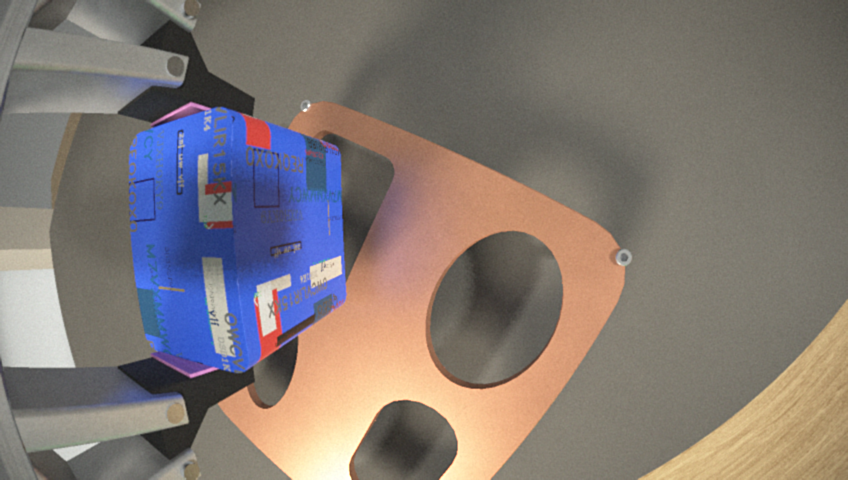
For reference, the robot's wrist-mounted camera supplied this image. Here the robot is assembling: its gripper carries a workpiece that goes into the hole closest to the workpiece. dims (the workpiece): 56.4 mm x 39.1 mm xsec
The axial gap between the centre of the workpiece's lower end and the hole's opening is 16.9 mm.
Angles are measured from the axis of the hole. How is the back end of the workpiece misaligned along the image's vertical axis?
Tilted down
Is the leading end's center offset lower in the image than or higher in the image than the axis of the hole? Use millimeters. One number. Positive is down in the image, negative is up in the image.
5.9
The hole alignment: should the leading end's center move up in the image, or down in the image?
up
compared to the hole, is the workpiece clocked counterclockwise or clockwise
counterclockwise
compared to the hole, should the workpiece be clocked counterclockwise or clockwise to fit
clockwise
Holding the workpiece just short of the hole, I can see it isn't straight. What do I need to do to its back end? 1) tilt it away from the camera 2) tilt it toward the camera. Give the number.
1
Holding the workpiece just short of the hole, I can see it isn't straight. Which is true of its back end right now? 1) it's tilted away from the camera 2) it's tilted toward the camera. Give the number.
2
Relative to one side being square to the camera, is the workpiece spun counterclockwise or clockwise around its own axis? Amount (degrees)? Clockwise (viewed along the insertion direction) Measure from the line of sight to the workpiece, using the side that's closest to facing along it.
5 deg clockwise
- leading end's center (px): [293, 227]
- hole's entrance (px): [323, 213]
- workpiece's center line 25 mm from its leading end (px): [250, 233]
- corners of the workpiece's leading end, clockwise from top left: [249, 154], [340, 142], [347, 308], [257, 301]
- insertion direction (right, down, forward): [0.35, 0.00, 0.94]
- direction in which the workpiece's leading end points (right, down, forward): [0.18, -0.10, 0.98]
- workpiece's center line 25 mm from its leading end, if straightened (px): [239, 225]
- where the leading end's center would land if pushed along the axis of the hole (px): [321, 228]
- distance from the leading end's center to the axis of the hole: 6.0 mm
